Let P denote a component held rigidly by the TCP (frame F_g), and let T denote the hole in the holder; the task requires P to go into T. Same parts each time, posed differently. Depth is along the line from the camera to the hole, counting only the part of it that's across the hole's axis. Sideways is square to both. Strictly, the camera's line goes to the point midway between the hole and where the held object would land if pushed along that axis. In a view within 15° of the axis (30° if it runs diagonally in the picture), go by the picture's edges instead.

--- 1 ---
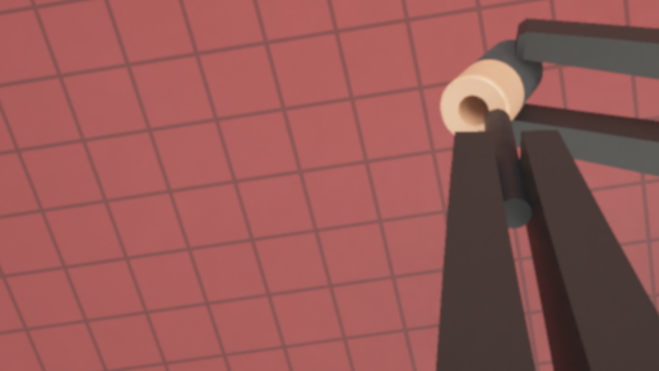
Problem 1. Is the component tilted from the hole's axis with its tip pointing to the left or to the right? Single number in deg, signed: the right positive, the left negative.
-19
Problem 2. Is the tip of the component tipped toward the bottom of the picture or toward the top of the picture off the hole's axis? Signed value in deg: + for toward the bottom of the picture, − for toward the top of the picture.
-4
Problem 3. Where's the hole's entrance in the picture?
(473, 110)
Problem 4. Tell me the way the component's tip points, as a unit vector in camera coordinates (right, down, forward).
[-0.05, -0.39, 0.92]

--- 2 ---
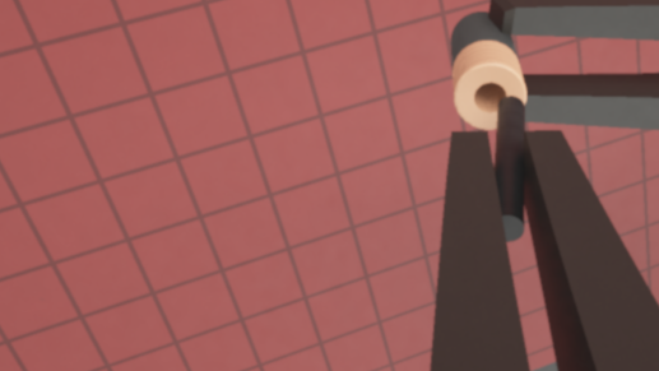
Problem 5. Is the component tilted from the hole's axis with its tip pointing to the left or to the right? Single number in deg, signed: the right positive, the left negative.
7
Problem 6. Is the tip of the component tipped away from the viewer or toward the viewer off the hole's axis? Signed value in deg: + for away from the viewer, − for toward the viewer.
-6
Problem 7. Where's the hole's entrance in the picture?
(490, 97)
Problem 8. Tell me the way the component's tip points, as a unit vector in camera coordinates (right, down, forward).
[0.06, -0.53, 0.85]

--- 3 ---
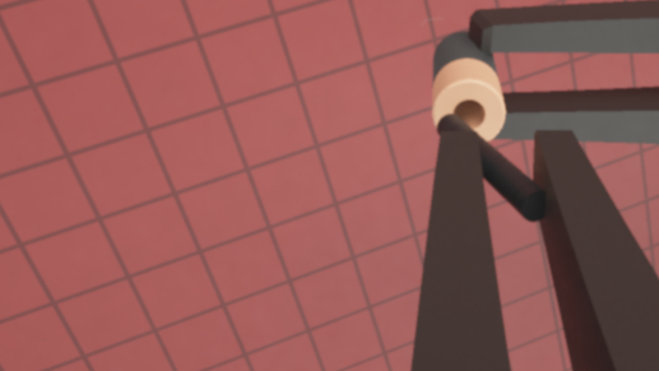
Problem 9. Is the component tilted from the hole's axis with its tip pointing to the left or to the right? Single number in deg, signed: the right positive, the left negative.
-21
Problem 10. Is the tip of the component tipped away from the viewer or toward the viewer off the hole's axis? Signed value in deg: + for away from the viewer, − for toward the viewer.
0
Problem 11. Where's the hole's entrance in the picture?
(469, 114)
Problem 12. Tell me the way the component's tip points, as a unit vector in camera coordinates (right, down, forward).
[-0.40, -0.33, 0.85]

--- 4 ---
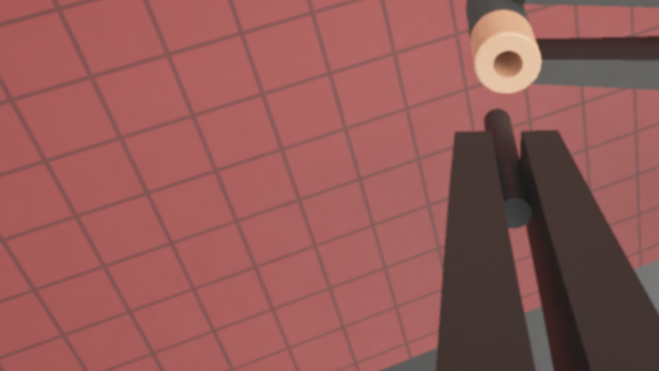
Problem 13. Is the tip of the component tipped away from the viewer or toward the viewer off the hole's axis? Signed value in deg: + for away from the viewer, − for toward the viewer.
6
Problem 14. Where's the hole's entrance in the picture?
(508, 64)
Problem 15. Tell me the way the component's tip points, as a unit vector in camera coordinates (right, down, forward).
[-0.05, -0.39, 0.92]

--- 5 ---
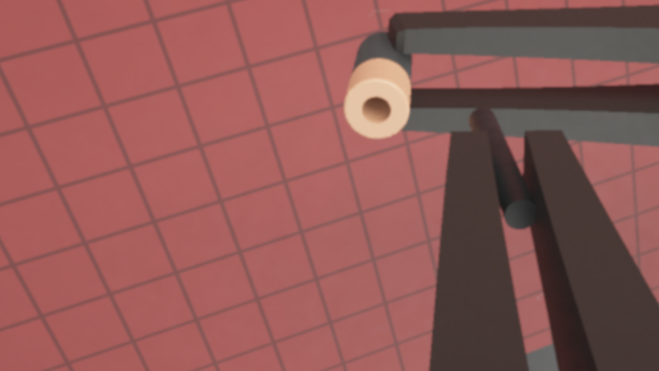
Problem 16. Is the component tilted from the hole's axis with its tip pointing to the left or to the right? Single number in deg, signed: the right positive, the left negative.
-6
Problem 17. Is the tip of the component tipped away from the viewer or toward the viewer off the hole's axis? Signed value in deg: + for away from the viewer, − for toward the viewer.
1
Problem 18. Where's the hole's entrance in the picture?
(376, 110)
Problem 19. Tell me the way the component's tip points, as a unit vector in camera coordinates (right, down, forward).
[-0.16, -0.40, 0.90]

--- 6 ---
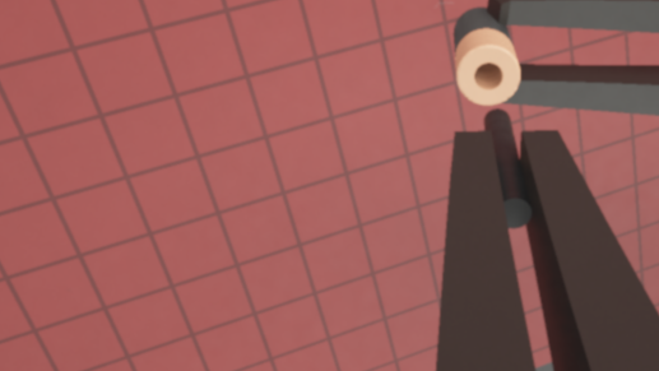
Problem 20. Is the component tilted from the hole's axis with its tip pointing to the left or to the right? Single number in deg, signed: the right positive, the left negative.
0
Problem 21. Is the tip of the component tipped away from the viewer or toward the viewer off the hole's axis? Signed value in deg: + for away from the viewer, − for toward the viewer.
0
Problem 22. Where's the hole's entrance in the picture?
(488, 76)
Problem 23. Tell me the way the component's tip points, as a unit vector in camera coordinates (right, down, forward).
[-0.05, -0.39, 0.92]

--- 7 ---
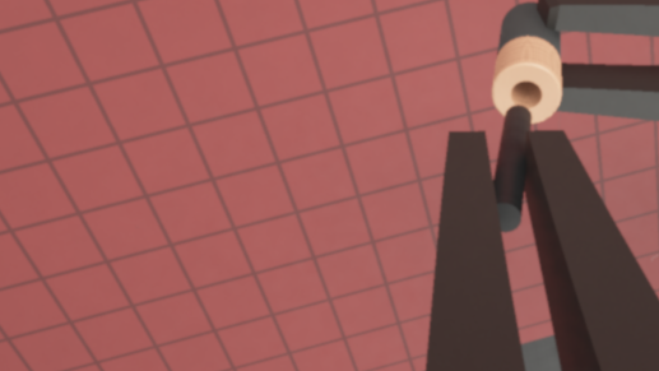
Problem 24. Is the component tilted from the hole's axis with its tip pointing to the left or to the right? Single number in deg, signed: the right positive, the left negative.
1
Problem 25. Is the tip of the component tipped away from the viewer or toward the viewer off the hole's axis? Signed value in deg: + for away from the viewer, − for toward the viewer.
5
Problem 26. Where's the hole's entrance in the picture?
(526, 94)
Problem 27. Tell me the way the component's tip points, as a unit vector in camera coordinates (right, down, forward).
[0.11, -0.43, 0.90]

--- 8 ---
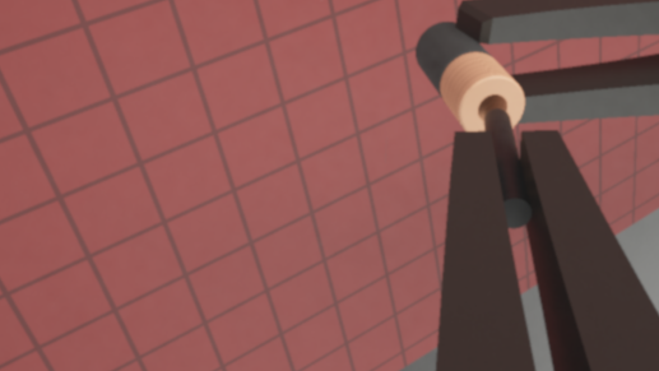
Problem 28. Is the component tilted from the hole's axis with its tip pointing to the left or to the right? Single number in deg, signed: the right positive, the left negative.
11
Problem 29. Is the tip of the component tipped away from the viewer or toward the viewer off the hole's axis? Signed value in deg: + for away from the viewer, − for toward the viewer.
14
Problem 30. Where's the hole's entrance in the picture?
(492, 108)
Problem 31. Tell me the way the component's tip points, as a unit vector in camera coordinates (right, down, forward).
[-0.05, -0.39, 0.92]
